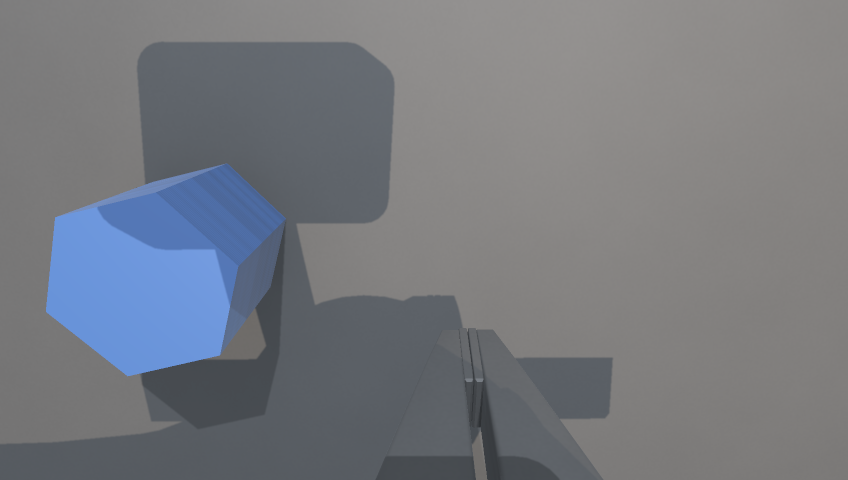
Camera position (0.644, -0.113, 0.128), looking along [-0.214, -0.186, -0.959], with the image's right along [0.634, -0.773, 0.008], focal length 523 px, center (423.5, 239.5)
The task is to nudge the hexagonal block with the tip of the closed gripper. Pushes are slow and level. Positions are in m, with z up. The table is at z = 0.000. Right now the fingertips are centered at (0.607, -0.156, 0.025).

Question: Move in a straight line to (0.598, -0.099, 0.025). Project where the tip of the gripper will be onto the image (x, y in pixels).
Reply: (220, 221)

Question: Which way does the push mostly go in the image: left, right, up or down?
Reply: left

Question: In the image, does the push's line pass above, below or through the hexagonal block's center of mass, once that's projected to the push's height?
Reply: Above it

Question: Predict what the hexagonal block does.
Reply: It slides, and turns counterclockwise by about 25° (seen from above).

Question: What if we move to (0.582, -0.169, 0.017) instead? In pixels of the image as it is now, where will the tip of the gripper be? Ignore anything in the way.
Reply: (435, 432)

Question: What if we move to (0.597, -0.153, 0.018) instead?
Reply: (425, 355)
